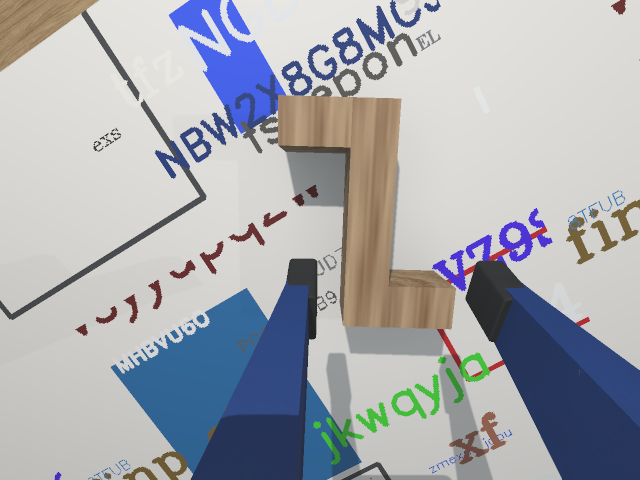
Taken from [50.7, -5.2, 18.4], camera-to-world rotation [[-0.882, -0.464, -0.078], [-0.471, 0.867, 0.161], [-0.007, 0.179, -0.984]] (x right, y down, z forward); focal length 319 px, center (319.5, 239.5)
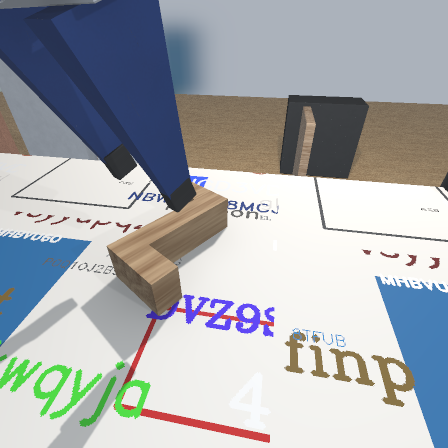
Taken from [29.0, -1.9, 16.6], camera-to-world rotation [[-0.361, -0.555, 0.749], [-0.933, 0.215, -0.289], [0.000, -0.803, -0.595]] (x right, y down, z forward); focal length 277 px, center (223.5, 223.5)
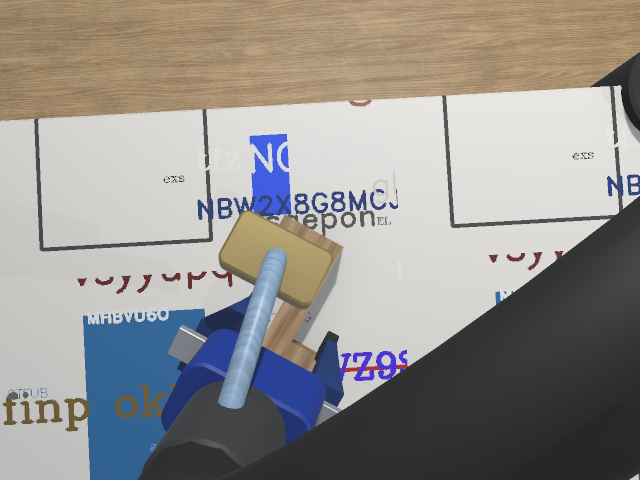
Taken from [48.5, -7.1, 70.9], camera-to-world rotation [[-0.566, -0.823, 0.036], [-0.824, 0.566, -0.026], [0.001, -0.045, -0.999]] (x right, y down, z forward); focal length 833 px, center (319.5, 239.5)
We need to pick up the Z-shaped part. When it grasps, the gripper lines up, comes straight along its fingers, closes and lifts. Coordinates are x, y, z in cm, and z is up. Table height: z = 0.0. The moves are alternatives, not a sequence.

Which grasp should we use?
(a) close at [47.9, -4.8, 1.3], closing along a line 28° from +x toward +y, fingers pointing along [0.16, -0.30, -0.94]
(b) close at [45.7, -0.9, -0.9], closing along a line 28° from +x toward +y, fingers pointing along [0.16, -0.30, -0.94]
(a)

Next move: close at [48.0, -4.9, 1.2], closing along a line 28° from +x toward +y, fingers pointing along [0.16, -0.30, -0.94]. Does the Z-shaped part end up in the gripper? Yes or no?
Yes

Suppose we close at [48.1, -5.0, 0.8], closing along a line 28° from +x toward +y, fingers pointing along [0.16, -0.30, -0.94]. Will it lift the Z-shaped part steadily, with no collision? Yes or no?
Yes

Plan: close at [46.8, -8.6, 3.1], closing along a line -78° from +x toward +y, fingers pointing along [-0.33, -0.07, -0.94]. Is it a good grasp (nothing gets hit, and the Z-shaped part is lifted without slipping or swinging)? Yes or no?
No

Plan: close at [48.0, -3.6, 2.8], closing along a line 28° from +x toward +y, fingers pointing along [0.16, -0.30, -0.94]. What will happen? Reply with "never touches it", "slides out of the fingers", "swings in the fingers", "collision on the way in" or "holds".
holds

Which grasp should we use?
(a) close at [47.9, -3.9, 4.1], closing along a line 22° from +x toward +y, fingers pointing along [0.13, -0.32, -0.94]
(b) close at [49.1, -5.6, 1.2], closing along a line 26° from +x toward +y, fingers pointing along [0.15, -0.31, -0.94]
(b)

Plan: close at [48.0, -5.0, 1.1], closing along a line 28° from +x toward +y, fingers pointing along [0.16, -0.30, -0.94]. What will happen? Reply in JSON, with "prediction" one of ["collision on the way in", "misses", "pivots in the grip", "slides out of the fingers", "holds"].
{"prediction": "holds"}
